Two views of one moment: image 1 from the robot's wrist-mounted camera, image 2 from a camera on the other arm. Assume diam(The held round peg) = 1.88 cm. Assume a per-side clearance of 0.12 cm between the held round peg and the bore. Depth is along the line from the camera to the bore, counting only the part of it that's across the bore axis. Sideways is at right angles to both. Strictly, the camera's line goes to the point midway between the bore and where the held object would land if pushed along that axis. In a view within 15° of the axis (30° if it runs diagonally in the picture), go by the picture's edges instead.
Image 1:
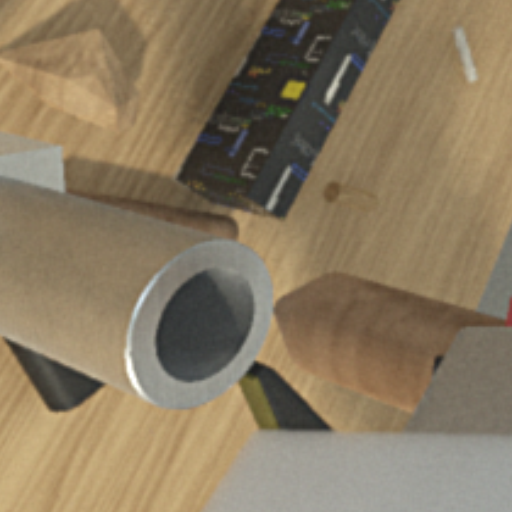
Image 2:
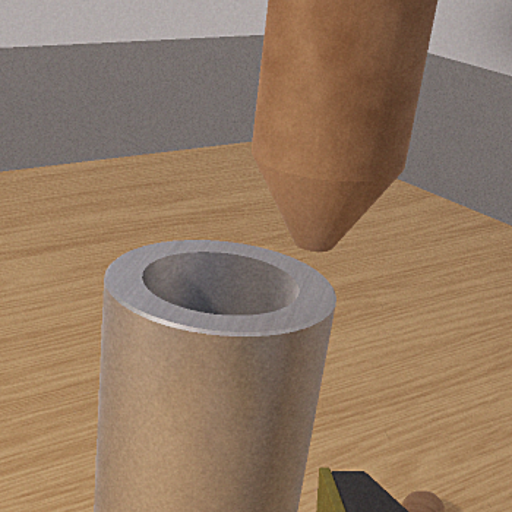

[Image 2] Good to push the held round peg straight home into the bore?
Not yet. Shift the held round peg 11.5 mm left. Then push it straight in.
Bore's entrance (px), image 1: (207, 324)
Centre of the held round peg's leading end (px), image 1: (283, 307)
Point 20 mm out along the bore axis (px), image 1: (285, 352)
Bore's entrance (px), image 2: (220, 281)
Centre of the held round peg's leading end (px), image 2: (313, 244)
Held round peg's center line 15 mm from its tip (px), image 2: (332, 126)
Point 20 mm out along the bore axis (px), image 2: (237, 131)
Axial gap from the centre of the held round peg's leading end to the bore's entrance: 7.0 mm
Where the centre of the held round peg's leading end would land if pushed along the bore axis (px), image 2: (305, 294)
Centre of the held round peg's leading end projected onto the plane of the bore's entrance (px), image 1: (258, 299)
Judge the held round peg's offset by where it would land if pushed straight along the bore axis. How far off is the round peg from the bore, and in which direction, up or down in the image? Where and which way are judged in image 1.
7.2 mm up
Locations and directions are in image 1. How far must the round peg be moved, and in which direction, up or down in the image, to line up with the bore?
7.2 mm down
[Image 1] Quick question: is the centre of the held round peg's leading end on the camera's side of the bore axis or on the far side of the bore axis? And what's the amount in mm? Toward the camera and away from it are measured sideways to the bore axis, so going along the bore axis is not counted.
9.0 mm to the far side
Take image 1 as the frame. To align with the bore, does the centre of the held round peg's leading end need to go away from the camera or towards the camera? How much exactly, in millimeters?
9.0 mm towards
